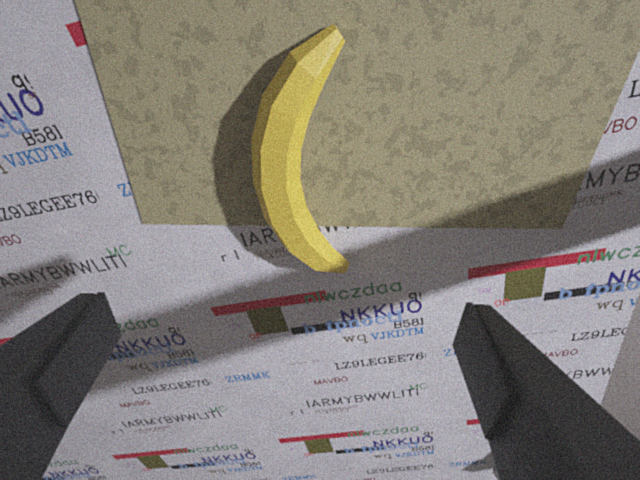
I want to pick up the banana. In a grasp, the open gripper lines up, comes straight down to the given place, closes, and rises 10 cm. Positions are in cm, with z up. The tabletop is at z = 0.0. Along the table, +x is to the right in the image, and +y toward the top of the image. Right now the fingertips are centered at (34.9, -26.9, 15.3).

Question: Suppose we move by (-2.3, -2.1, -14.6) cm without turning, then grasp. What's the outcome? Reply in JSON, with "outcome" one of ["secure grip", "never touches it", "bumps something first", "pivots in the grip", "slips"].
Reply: {"outcome": "secure grip"}
